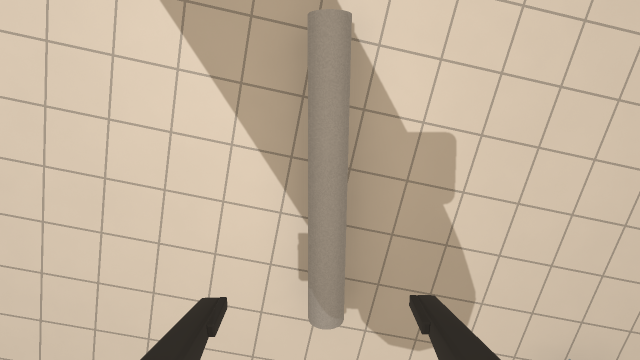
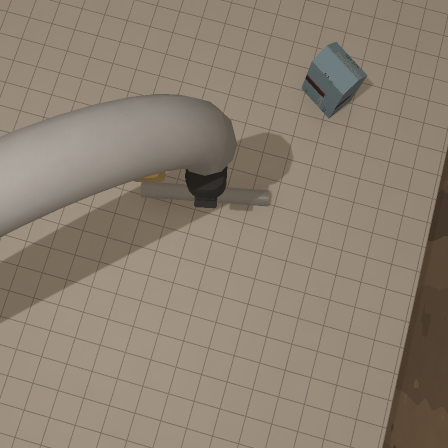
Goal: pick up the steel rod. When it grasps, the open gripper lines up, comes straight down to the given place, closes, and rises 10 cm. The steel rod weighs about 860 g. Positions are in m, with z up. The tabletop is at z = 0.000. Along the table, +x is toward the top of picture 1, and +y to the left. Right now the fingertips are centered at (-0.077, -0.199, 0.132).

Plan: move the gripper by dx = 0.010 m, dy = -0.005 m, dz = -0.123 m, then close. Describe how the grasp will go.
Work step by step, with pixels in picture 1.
Open fingertips: (280, 182) and (369, 181)
Their height above the table: 0.008 m
Way in: clear.
The fingers overlap it by 0.018 m from their tips.
Width at the pads: 0.026 m
Once gripped, the pads press on it head-on.
Weight: about 860 g
Center of mass: (327, 182), 0.002 m horizontally from the middle of where it's gripped
The pads can hold that.
Answer: It's held firmly, and lifts cleanly.

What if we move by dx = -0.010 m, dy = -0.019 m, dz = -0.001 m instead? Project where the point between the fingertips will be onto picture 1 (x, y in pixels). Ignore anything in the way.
(373, 323)

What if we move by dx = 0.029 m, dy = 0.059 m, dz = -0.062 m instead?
(197, 175)

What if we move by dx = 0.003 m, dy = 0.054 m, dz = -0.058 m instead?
(208, 228)

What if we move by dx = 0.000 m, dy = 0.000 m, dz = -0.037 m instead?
(318, 251)

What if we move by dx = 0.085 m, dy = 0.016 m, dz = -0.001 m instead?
(260, 25)

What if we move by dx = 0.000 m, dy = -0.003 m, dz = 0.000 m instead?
(326, 300)
